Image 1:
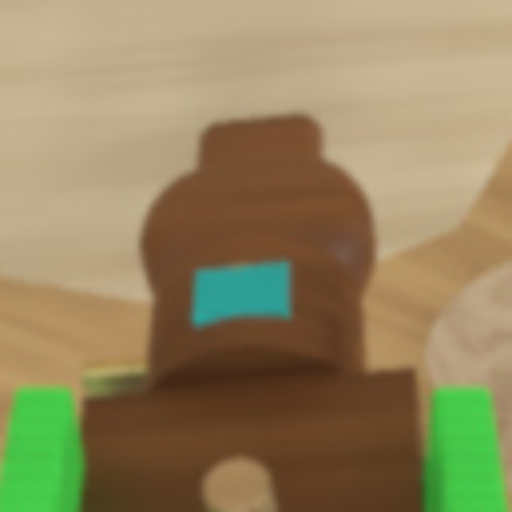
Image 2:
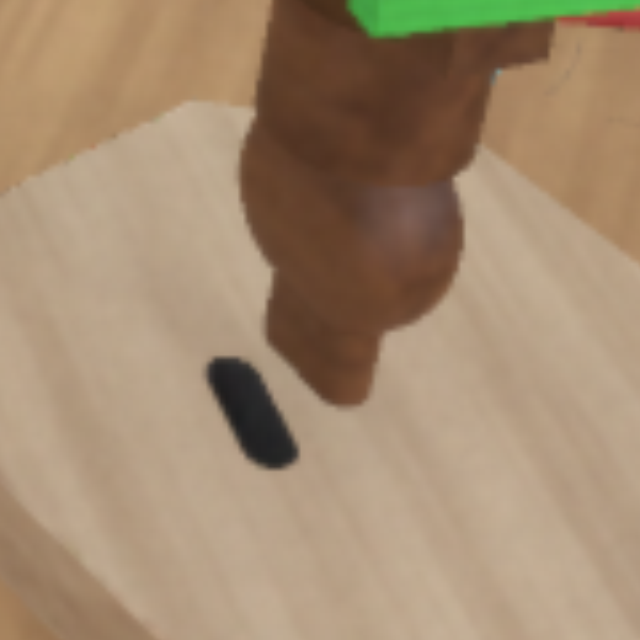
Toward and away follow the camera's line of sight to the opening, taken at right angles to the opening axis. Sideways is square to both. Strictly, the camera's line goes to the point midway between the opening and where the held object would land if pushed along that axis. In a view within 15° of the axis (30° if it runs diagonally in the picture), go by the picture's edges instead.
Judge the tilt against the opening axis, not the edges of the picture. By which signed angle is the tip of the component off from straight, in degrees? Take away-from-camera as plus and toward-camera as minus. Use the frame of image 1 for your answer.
+1.7°

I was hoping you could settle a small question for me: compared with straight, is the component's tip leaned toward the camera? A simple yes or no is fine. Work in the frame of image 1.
No

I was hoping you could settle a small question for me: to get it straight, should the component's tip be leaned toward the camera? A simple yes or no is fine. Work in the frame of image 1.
Yes

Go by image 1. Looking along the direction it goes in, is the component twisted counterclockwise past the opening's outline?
Yes.

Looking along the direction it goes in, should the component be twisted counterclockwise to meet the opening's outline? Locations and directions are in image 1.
No.

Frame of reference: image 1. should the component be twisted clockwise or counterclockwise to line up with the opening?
clockwise

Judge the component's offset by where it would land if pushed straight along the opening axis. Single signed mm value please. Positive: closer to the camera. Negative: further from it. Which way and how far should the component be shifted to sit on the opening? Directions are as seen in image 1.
-5.8

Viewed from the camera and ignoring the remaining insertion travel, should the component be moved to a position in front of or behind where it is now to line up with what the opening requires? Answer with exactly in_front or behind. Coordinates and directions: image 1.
behind

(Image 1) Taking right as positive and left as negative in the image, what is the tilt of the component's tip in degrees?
8.9°

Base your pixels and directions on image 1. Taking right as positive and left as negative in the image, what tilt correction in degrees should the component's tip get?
-8.9°

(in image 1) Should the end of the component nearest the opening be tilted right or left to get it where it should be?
left
